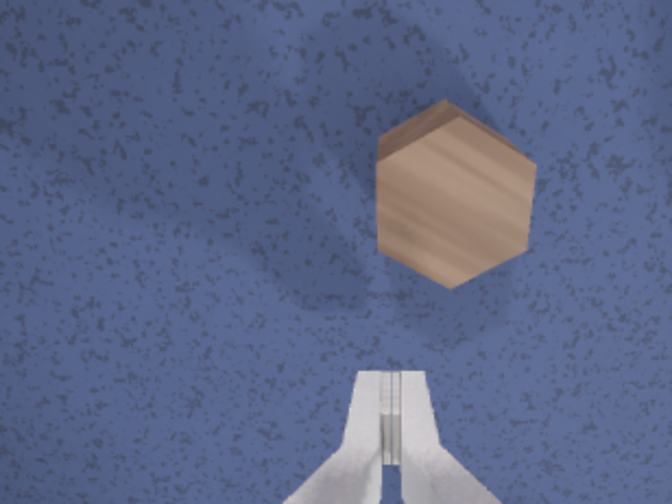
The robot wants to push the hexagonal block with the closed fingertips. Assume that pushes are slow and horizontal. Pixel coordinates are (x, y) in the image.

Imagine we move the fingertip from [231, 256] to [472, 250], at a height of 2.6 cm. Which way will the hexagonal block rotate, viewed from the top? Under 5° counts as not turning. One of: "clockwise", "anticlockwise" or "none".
anticlockwise
